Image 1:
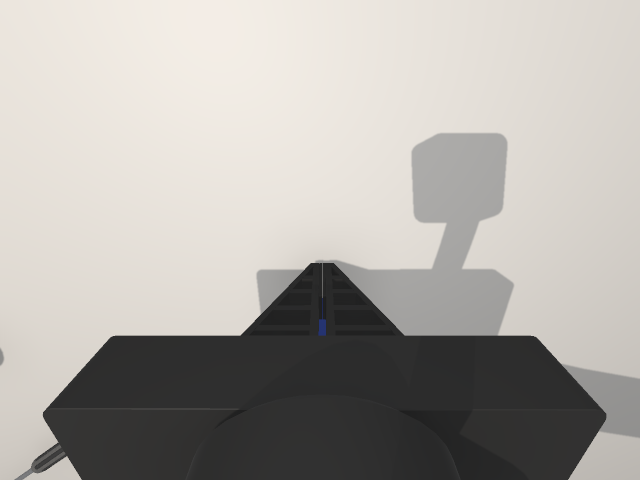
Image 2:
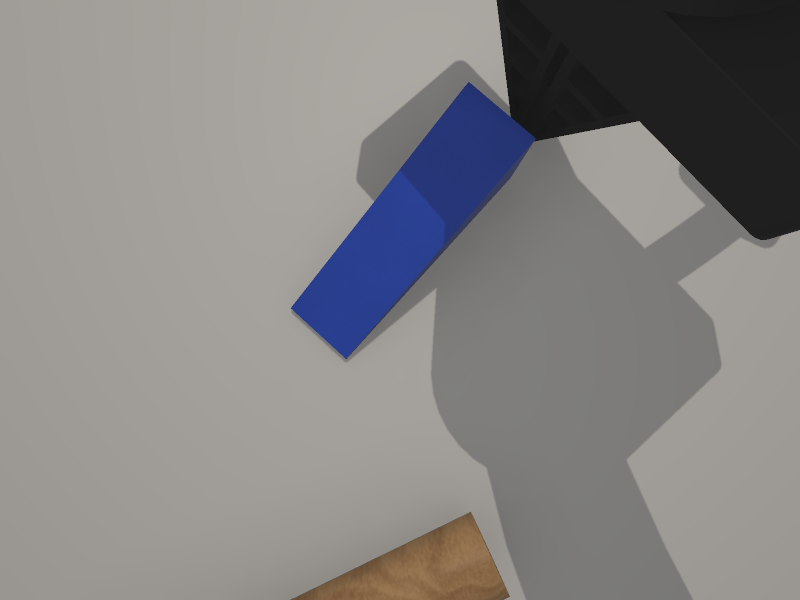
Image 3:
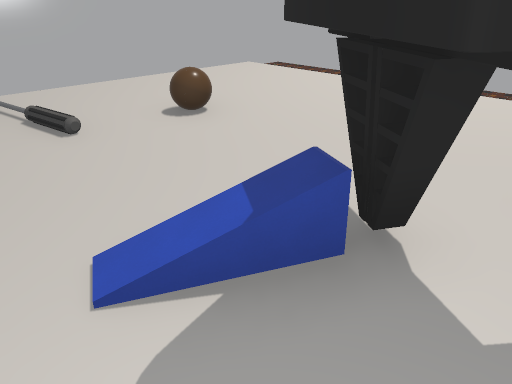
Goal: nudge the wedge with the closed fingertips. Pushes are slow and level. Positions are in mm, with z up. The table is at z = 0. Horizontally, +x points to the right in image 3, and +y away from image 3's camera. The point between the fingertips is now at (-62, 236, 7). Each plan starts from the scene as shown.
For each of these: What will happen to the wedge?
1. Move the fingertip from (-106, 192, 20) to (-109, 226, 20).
It slides, and turns counterclockwise by about 20° (seen from above).
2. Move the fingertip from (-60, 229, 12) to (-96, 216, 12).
It slides, and turns clockwise by about 5° (seen from above).
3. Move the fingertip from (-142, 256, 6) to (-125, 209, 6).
It slides, and turns counterclockwise by about 45° (seen from above).
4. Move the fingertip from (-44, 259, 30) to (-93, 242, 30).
It slides along with almost no turn.
